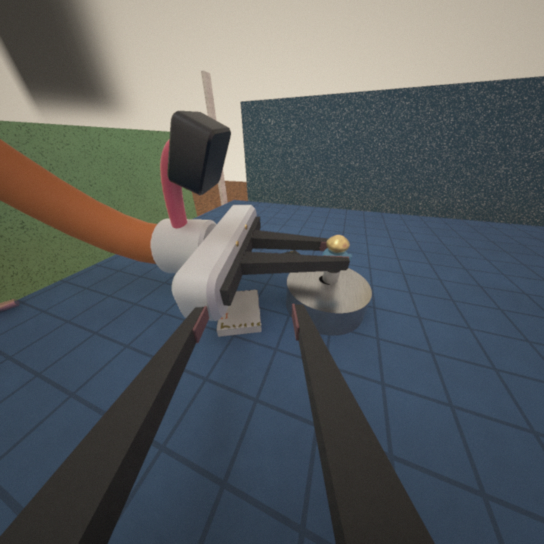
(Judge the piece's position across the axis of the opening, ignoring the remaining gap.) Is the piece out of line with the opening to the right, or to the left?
right
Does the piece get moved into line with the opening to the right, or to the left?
left
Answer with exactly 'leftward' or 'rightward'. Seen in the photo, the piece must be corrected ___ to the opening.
leftward
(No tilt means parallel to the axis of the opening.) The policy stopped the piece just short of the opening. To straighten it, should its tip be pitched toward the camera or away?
Its tip should be pitched toward the camera.
